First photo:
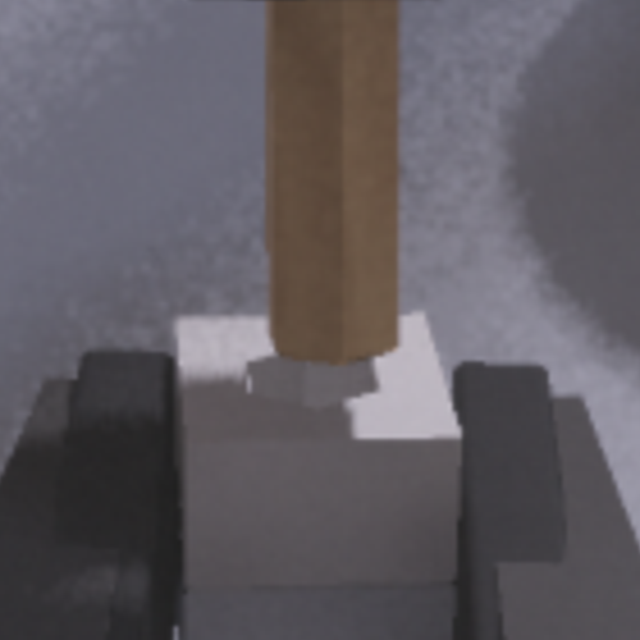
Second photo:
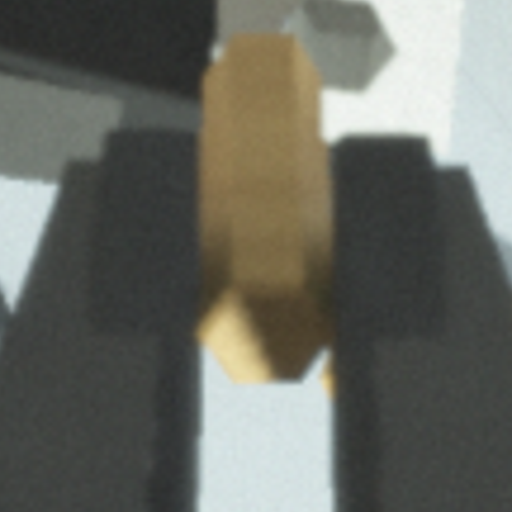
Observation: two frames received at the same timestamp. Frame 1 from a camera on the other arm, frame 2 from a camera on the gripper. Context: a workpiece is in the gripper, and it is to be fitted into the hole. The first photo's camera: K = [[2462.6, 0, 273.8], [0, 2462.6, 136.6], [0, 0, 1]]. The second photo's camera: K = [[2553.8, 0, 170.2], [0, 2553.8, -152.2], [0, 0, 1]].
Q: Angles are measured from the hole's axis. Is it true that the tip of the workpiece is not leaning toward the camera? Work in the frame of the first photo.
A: No
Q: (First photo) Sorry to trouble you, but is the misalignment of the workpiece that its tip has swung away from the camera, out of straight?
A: No
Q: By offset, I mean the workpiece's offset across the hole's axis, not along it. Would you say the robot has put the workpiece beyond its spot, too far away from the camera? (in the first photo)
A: No
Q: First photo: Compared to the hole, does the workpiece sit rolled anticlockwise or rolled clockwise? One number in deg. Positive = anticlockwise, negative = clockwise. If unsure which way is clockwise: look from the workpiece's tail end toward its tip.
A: 2.7
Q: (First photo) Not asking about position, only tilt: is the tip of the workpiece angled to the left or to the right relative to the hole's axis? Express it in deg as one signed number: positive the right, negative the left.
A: 1.3
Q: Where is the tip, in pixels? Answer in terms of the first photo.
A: (332, 347)
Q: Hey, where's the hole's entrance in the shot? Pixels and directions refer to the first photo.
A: (311, 374)
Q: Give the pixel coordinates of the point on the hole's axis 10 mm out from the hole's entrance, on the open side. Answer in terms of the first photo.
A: (314, 214)
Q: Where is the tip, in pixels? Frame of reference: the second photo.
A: (263, 74)
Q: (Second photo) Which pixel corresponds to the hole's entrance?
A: (336, 44)
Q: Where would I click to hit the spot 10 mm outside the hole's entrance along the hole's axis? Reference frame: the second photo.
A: (320, 120)
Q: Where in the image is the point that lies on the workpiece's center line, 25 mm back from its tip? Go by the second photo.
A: (266, 288)
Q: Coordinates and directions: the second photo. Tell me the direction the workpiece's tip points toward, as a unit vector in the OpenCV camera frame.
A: [0.02, -0.42, 0.91]
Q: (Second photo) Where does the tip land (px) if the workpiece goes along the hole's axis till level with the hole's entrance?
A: (270, 46)
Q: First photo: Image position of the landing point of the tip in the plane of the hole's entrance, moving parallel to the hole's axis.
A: (331, 409)
